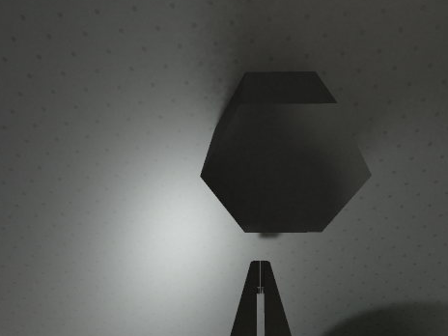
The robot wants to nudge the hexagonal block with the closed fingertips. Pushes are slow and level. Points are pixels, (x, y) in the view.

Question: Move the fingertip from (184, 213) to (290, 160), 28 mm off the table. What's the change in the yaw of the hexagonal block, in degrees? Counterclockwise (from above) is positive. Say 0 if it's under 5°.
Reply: 0
